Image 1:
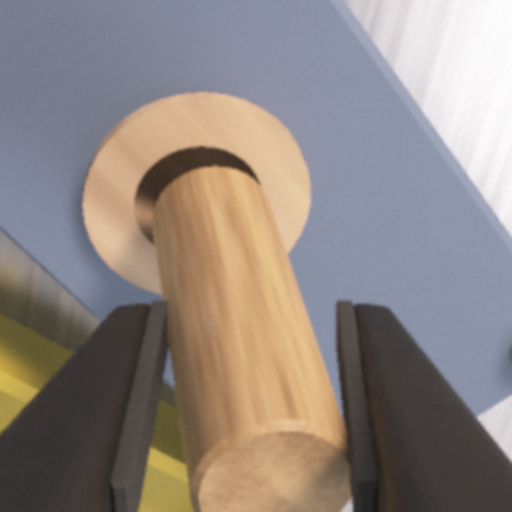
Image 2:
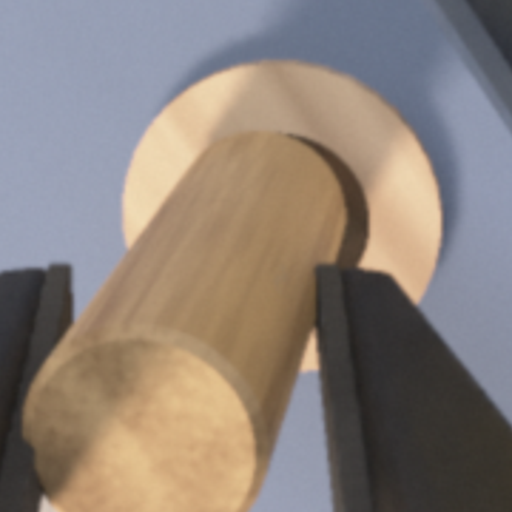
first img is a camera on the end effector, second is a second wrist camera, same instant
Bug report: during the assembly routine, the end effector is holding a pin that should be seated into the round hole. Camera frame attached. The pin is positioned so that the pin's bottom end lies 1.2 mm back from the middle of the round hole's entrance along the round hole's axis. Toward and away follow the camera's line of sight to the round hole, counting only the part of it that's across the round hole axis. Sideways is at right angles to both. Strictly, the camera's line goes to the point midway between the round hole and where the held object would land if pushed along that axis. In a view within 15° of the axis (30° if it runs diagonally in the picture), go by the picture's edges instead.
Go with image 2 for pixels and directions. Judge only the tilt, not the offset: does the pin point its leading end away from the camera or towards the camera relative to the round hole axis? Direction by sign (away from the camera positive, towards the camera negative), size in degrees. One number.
-1
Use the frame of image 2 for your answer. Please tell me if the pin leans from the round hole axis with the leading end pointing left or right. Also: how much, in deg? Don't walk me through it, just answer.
1° left
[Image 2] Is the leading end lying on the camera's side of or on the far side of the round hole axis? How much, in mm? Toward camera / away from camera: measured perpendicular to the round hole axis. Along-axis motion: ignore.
0.5 mm to the camera's side
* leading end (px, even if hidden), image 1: (211, 217)
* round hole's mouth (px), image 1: (198, 203)
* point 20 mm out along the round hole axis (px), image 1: (222, 313)
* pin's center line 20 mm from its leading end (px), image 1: (237, 326)
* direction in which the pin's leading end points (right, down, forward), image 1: [-0.17, -0.51, 0.84]
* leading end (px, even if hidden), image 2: (261, 211)
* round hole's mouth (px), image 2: (279, 221)
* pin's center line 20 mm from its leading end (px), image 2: (215, 302)
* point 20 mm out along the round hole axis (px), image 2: (236, 308)
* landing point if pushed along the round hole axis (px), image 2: (263, 206)
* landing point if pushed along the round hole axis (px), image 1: (210, 211)
